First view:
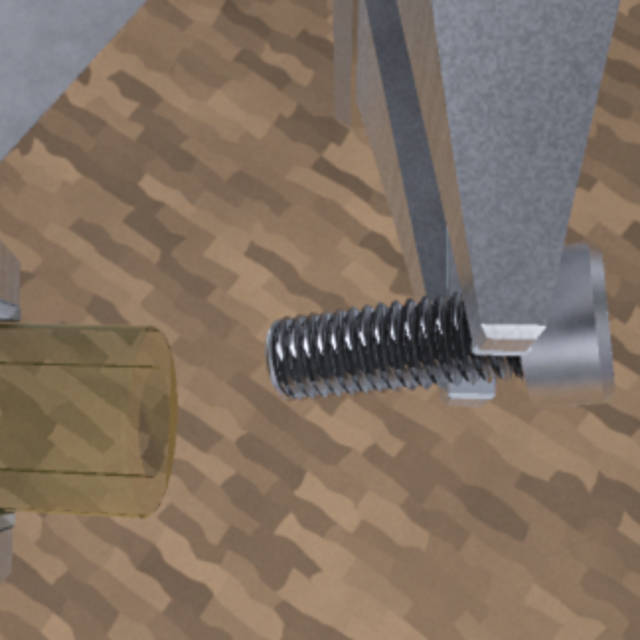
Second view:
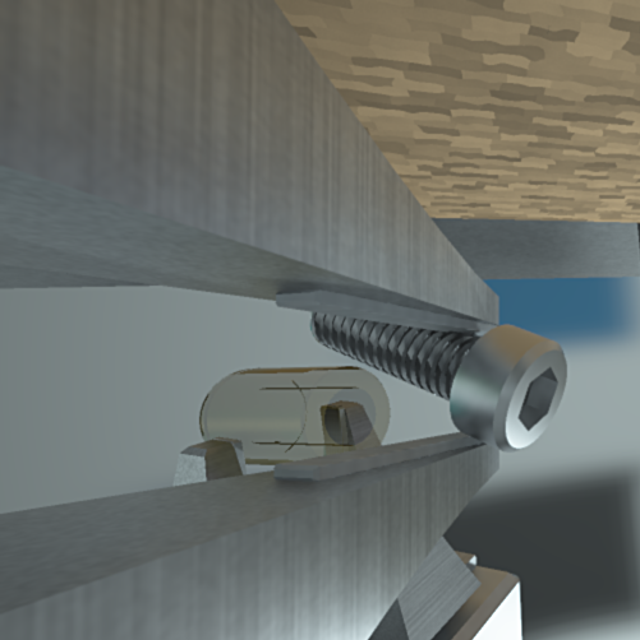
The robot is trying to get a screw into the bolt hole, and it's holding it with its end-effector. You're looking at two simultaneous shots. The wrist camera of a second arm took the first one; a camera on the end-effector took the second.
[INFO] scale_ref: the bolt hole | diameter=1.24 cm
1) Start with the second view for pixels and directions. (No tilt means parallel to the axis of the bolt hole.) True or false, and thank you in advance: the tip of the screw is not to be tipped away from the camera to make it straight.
True

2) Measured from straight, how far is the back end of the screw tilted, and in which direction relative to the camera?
2°, toward the camera
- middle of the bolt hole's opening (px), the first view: (155, 421)
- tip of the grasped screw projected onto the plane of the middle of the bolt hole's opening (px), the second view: (287, 319)
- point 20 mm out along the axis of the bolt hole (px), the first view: (335, 428)
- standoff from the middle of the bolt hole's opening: 12.0 mm
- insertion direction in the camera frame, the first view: [-0.99, -0.03, 0.12]
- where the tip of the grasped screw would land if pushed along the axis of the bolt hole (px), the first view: (198, 357)
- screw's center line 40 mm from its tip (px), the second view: (533, 396)

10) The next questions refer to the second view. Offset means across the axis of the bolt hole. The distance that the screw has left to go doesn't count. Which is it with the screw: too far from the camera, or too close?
Too close to the camera, 12.9 mm.
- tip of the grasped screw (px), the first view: (282, 359)
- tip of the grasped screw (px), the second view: (341, 316)
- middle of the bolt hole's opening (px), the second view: (351, 416)

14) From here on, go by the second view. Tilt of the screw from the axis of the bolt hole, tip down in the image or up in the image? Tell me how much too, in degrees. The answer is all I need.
up, 21 deg

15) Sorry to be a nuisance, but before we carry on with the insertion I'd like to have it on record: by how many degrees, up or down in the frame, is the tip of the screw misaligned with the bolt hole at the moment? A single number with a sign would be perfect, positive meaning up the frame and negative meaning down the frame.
+21°
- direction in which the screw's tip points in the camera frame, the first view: [-0.89, 0.09, 0.45]

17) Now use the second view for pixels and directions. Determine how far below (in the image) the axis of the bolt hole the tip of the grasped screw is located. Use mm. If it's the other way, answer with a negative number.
-19.2

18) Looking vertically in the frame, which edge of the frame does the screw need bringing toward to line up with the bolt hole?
The bottom edge
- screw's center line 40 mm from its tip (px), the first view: (598, 322)
